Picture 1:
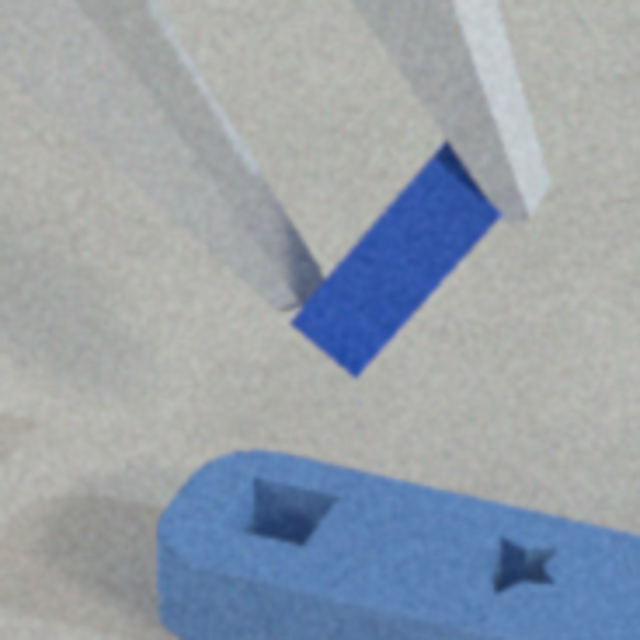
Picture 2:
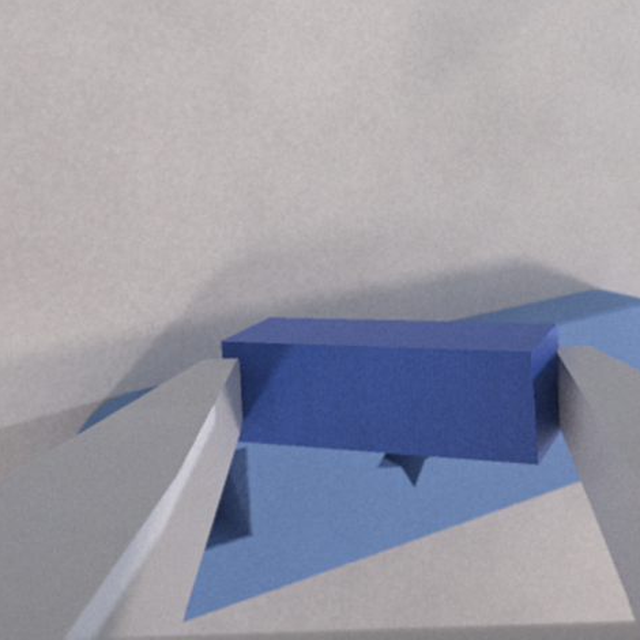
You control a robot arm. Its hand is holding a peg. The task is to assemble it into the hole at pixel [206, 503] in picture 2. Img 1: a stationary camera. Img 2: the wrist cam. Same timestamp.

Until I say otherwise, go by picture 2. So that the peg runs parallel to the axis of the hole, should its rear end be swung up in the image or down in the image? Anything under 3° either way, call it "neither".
down

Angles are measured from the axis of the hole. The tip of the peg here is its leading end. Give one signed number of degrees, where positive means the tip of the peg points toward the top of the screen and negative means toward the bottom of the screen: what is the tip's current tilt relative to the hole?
-4

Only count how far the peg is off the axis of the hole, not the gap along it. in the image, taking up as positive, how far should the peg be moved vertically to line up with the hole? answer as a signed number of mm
-17.8 mm

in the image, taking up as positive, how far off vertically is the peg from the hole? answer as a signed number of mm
+17.8 mm
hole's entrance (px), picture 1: (278, 510)
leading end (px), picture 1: (338, 330)
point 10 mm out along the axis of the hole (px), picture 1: (277, 436)
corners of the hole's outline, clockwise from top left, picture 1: (254, 475), (339, 495), (303, 545), (217, 524)
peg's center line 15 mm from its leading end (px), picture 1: (408, 251)
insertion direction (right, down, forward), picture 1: [-0.04, 0.84, 0.54]
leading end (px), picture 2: (250, 376)
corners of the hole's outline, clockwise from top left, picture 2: (160, 470), (245, 447), (251, 535), (166, 562)
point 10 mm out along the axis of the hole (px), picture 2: (246, 534)
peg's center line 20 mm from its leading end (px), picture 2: (435, 385)
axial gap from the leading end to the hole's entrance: 13.3 mm
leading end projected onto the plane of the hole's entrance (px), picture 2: (196, 350)
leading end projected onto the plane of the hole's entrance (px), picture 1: (339, 427)

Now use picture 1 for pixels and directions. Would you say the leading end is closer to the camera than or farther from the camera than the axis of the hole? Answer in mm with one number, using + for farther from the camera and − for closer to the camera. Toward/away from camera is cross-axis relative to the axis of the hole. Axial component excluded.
16.4
